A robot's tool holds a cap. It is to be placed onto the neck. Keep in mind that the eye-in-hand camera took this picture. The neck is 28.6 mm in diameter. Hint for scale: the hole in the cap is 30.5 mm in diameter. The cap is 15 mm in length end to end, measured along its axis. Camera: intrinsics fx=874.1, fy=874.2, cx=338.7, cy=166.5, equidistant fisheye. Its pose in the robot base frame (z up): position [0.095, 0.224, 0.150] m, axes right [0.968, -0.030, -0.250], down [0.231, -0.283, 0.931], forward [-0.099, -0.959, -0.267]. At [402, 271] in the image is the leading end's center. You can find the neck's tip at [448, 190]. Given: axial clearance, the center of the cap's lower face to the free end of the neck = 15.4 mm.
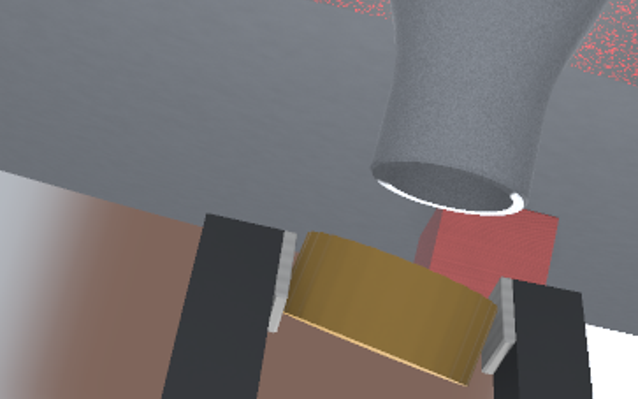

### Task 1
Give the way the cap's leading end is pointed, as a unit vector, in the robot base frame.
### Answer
[0.14, 0.06, -0.99]
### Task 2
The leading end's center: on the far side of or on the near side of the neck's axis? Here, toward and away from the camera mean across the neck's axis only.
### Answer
far side
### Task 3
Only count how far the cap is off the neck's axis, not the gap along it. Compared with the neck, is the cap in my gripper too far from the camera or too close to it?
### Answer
It's too far from the camera.
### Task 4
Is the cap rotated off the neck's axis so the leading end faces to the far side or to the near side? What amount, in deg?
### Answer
3 degrees to the near side
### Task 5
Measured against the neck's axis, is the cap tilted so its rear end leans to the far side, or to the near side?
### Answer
far side
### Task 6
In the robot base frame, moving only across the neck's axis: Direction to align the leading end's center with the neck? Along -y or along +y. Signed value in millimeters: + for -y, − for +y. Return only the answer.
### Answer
-3.6
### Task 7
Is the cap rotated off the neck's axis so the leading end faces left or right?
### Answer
right
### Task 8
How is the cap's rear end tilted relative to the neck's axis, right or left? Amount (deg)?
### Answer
8 degrees left
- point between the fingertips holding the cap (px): [392, 273]
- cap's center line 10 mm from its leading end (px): [381, 324]
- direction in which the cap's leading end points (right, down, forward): [0.38, -0.90, 0.19]
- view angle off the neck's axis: 74 degrees
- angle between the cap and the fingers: 38 degrees
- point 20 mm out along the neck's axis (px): [422, 299]
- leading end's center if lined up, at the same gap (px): [428, 274]
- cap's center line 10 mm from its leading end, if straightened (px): [388, 326]
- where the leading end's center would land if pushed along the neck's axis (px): [422, 189]
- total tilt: 9 degrees
